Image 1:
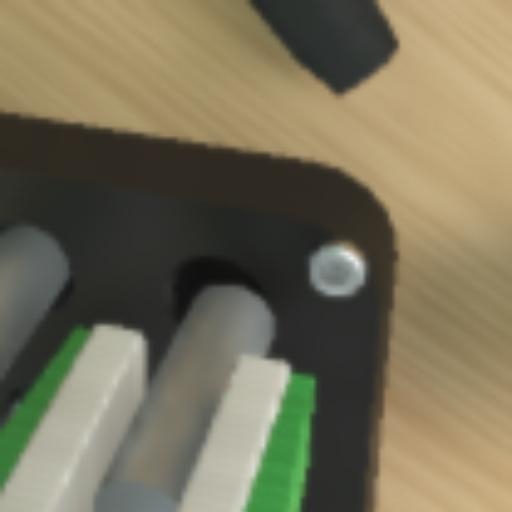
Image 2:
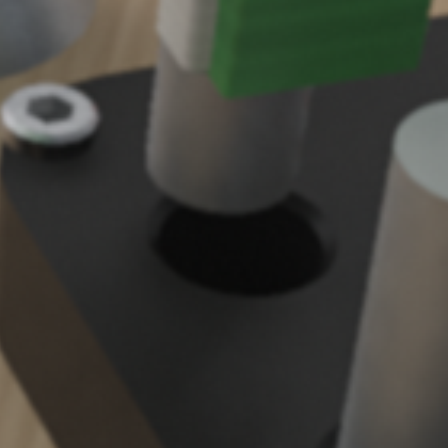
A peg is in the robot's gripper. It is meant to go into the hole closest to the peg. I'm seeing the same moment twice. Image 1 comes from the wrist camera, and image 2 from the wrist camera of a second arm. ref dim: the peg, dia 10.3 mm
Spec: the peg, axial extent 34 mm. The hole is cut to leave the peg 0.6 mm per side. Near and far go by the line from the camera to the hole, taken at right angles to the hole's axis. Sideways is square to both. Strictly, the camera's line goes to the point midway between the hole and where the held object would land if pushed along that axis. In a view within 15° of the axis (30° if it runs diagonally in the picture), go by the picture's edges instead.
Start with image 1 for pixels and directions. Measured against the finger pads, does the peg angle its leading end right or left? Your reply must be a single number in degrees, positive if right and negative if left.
1
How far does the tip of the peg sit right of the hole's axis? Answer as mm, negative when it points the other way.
2.8
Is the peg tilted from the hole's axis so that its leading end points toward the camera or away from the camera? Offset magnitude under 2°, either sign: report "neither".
neither
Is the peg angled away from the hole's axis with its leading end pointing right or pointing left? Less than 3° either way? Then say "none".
none
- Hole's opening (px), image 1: [215, 302]
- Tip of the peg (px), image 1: [232, 321]
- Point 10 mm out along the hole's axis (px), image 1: [191, 351]
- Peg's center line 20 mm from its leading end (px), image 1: [181, 430]
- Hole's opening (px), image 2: [242, 235]
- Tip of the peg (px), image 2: [221, 165]
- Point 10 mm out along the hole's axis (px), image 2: [259, 116]
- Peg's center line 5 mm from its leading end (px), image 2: [230, 106]
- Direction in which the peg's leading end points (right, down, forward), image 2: [-0.11, 0.76, 0.65]
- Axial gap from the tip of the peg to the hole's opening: 3.8 mm
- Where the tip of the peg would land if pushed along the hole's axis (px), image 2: [215, 209]
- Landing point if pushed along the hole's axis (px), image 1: [240, 303]
